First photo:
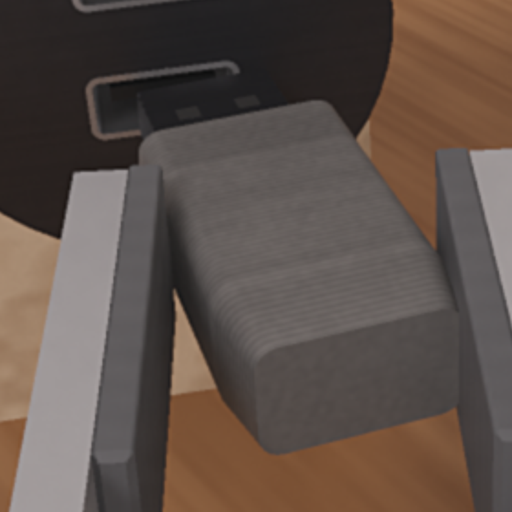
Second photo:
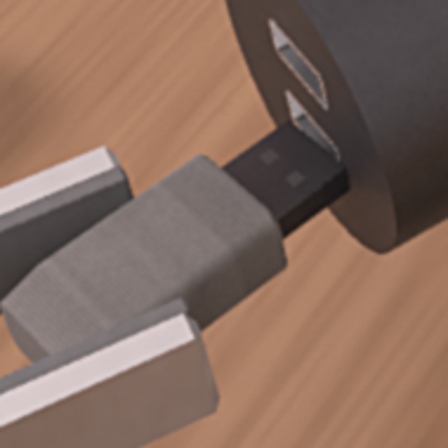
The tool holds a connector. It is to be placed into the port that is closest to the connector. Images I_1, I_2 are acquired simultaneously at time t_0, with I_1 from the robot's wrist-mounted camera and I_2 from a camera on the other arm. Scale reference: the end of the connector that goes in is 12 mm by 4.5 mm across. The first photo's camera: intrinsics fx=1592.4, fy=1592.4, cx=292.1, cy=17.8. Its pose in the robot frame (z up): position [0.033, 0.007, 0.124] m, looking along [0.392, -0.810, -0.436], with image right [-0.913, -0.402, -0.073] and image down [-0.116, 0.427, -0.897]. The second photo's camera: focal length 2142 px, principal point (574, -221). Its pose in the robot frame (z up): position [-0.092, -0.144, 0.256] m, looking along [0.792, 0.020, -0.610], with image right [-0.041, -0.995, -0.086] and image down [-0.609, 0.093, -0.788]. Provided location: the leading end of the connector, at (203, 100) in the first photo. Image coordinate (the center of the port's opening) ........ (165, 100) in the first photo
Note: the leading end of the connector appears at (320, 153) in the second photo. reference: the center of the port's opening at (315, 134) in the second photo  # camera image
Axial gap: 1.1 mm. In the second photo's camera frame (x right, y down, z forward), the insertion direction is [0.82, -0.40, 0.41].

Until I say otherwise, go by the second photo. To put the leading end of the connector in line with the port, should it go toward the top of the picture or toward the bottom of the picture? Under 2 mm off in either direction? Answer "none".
up
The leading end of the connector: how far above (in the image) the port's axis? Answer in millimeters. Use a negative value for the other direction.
-2
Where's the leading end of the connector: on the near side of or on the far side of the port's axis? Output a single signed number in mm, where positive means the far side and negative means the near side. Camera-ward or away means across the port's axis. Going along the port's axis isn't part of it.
-2
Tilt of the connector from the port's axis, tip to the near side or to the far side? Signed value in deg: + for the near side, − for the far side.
-6.0
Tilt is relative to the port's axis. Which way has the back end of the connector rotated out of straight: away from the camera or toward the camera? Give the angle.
Toward the camera, 6.0°
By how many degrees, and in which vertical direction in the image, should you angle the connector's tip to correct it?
6.9° down
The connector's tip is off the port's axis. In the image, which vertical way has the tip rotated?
Up
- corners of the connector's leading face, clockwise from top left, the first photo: (135, 91), (265, 66), (268, 110), (140, 135)
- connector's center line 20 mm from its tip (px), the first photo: (266, 213)
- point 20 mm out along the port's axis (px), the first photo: (184, 219)
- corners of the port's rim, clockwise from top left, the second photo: (288, 92), (336, 149), (342, 178), (294, 120)
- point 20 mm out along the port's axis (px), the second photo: (175, 210)
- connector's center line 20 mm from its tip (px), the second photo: (192, 246)
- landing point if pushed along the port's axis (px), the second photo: (327, 149)
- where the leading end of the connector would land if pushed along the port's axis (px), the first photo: (201, 95)
